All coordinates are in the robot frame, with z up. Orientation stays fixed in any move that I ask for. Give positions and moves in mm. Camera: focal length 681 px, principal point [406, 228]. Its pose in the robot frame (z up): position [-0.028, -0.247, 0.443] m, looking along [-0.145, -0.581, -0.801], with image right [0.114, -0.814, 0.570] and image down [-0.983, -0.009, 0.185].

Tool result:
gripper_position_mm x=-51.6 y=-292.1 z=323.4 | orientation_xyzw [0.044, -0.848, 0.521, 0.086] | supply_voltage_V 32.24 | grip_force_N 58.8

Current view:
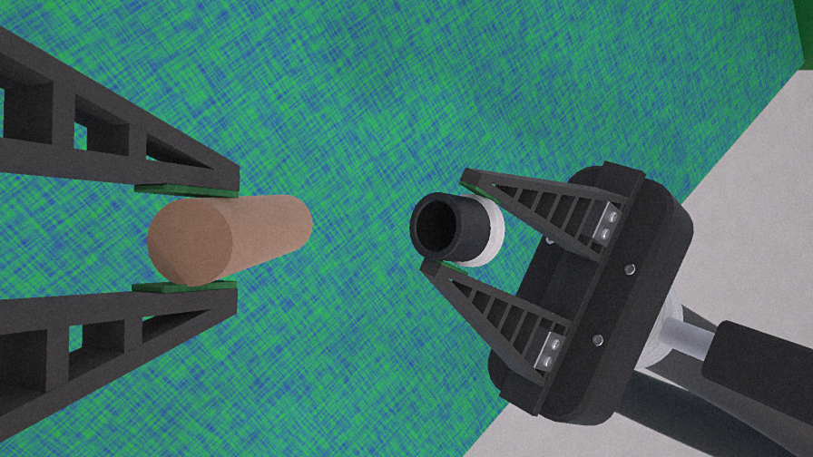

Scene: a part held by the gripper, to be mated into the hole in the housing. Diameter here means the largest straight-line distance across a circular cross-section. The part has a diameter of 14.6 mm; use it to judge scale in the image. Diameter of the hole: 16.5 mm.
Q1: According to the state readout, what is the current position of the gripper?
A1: x=-51.6 y=-292.1 z=323.4
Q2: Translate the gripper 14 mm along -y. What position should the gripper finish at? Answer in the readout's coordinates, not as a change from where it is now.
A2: x=-51.6 y=-306.1 z=323.4
